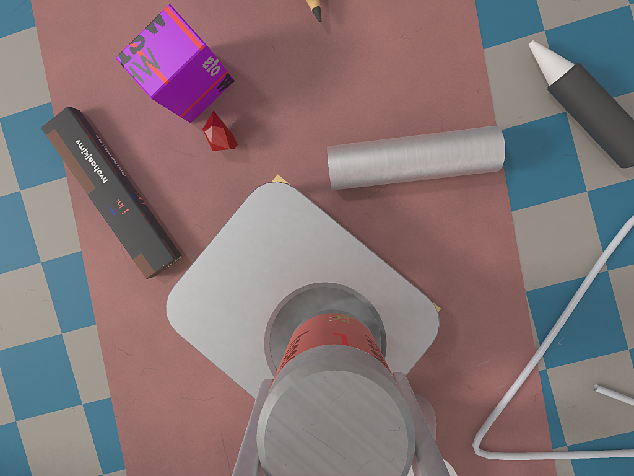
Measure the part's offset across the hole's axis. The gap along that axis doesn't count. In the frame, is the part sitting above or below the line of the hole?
Below
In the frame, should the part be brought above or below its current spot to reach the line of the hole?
Above
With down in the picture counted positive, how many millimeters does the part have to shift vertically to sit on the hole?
-3.5 mm
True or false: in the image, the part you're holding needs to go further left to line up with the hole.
True
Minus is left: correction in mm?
-2.8 mm
